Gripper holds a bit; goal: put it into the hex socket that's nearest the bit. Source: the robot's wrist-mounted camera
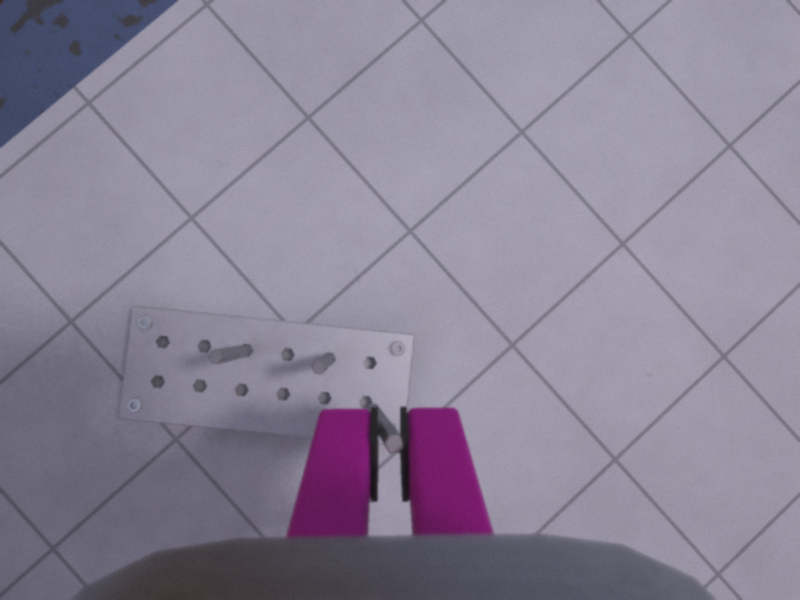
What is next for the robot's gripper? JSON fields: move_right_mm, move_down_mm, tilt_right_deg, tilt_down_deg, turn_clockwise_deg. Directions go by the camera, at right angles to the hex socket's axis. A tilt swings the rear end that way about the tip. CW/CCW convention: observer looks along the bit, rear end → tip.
{"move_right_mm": -2.2, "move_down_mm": 3.0, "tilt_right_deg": -5, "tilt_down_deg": 0, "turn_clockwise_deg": 6}
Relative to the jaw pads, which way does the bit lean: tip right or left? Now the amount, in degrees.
left, 7°
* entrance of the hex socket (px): (365, 402)
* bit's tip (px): (372, 410)
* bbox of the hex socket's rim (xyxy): [359, 395, 372, 408]
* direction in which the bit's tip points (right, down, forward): [-0.13, 0.04, 0.99]
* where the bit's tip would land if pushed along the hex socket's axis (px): (372, 393)
